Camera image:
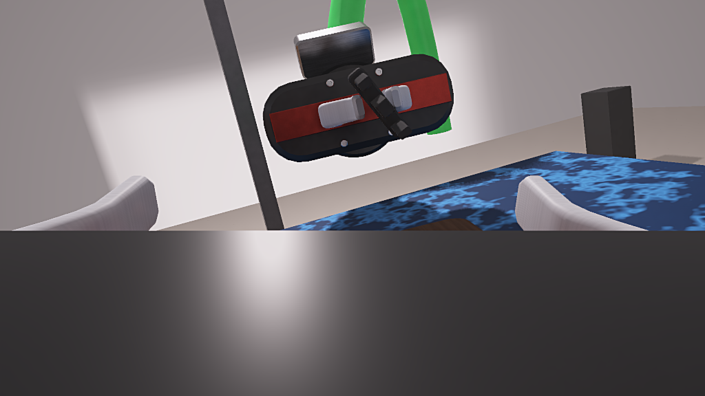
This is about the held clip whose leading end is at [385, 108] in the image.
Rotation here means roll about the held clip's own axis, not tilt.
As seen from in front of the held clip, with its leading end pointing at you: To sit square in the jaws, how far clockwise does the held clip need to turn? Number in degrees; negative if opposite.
+28
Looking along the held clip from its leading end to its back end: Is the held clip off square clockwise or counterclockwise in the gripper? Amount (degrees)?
28 degrees counterclockwise
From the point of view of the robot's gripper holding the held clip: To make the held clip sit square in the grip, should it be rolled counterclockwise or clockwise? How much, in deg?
28 degrees counterclockwise
